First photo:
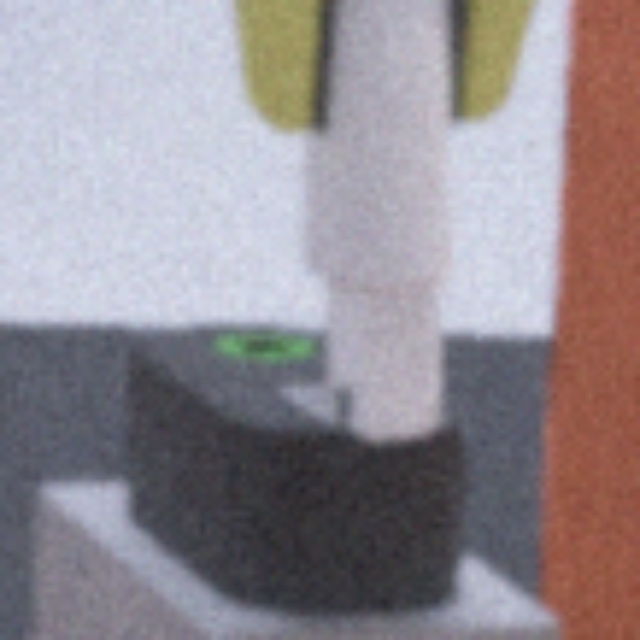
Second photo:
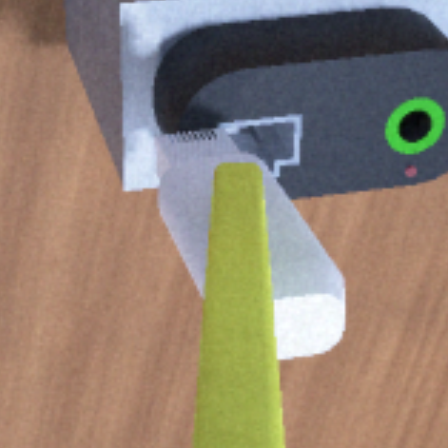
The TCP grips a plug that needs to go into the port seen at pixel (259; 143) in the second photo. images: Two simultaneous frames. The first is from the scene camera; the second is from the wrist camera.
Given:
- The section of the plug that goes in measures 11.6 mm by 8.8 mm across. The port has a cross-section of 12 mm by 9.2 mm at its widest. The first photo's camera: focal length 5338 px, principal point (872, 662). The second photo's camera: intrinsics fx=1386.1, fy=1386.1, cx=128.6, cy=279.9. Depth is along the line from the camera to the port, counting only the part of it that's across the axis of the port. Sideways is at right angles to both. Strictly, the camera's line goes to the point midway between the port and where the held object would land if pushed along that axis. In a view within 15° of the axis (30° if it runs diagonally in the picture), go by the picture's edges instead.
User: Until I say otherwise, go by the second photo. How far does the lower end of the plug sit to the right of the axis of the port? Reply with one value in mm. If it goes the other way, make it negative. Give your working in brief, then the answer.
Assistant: Tip at (189, 149), port at (259, 143)
Gap along the axis ≈ 0.4 mm
Pushed straight in, it lands at (188, 148)
Its miss has a component of 64.1 px to the left
Scale that way ≈ 6.11 px/mm
Offset = 64.1 / 6.11 = 10.5 mm
Answer: -10.5

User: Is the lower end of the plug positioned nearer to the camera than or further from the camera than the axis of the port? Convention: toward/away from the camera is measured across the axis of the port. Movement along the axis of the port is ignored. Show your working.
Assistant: The second photo: tip at (189, 149), port at (259, 143)
The first photo: tip at (379, 425), port at (346, 402)
Let g be the gap along the axis, d the offset away from the second photo's camera, and s the offset to the right in the second photo
s ≈ -10.5 mm
In the second photo it looks -5.1 mm out along the axis: 0.53 g + 0.85 d + 0.04 s = -5.1
In the first photo it looks -2.1 mm out along the axis: 0.98 g + 0.15 d + 0.15 s = -2.1
Solving: g = 0.3 mm, d = -5.7 mm
Answer: Nearer

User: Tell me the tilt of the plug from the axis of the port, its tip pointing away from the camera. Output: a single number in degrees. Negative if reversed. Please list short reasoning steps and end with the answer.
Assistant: If it were straight, the plug would be seen about 31° from end-on
It's seen about 28° from end-on
Its tail end leans 31 - 28 = 3° nearer to the camera, so its tip points further from the camera
Answer: +3

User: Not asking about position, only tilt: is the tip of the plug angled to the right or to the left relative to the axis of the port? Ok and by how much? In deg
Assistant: 2° left

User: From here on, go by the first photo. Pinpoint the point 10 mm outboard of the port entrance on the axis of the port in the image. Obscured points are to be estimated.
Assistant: (350, 305)

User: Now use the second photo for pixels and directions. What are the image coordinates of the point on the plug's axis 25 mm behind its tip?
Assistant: (230, 218)

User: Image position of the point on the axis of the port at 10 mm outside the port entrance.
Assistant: (276, 172)

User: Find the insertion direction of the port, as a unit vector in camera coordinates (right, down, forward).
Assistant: [-0.19, -0.54, 0.82]

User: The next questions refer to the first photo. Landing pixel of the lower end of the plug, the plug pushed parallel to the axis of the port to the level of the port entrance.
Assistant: (379, 429)

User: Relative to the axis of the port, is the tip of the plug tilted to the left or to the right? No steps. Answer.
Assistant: Right

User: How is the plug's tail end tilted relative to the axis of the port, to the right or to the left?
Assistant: Left
